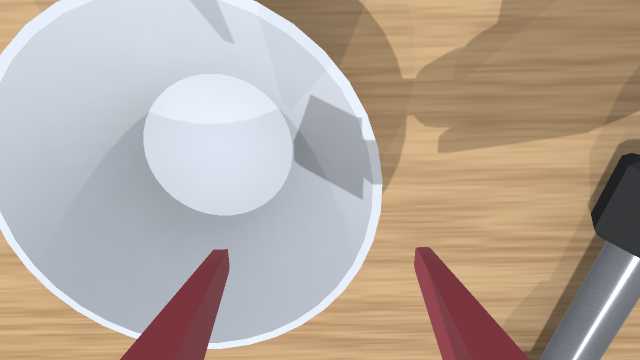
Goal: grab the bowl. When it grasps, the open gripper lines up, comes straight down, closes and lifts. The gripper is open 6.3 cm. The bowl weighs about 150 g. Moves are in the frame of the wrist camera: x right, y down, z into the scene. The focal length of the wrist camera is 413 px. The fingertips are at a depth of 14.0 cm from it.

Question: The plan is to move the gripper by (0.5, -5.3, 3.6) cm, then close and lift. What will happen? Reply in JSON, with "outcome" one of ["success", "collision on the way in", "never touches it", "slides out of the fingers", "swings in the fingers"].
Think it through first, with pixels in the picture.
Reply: Open fingertips: (258, 116) and (406, 115)
Their height above the table: 2.7 cm
Way in: clear.
The fingers overlap it by 3.3 cm from their tips.
Width at the pads: 2.7 cm
Once gripped, the pads press on it about 20° from head-on.
Weight: about 150 g
Center of mass: (207, 165), 6.2 cm horizontally from the middle of where it's gripped
That's more twist than the pads can resist.
Answer: {"outcome": "swings in the fingers"}

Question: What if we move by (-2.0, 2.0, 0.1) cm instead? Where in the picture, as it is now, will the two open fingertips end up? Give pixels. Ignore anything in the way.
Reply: (169, 316) and (354, 314)

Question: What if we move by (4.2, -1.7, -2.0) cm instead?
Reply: (357, 211) and (574, 209)
